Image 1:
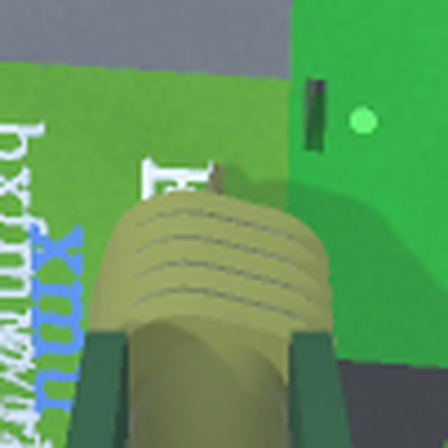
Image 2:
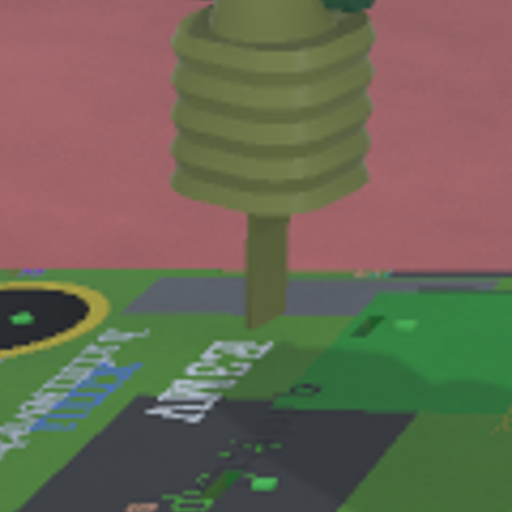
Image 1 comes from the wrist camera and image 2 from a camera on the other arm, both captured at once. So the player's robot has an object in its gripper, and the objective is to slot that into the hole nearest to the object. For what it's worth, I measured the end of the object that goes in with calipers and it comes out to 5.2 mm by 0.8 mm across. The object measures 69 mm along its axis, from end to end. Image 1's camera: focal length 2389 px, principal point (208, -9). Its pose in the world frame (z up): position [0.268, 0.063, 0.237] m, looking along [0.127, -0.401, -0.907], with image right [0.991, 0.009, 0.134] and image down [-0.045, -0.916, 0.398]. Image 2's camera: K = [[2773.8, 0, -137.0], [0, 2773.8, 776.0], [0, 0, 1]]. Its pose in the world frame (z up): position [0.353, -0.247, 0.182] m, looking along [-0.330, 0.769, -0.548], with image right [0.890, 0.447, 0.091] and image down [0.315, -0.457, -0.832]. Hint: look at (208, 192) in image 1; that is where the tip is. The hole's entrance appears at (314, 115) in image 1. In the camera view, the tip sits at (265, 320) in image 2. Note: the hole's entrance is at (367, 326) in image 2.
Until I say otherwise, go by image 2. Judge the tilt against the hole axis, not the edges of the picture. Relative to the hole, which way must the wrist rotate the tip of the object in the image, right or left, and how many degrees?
Right, 6 degrees

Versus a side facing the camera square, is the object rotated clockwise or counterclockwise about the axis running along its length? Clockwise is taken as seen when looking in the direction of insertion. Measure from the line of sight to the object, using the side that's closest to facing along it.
clockwise

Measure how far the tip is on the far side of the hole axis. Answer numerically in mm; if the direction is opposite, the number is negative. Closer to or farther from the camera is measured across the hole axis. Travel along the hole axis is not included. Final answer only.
-2.8

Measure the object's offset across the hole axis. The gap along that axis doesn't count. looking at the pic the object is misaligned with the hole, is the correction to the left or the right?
to the right

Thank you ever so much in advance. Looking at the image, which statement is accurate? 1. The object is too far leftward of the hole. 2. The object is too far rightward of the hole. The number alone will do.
1

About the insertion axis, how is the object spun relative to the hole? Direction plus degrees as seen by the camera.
CW 16°

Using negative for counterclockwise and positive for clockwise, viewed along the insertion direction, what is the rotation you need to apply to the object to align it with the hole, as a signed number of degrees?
-16°

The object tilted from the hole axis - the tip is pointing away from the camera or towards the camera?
away

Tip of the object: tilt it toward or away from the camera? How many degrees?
Toward, 5°
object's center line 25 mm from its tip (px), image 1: (208, 395)
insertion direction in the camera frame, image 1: [0.13, -0.40, 0.91]
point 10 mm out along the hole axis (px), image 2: (360, 219)
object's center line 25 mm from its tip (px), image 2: (273, 45)
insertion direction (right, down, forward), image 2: [0.14, 0.88, 0.44]
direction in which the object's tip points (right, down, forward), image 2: [0.05, 0.84, 0.54]
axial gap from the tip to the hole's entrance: 2.5 mm
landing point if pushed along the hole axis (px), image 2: (267, 346)
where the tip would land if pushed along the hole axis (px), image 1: (212, 177)
